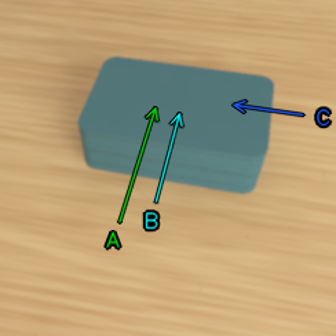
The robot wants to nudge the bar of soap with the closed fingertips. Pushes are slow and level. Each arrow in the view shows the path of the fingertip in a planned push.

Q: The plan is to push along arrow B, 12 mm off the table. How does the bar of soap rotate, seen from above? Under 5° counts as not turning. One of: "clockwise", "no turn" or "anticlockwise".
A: no turn
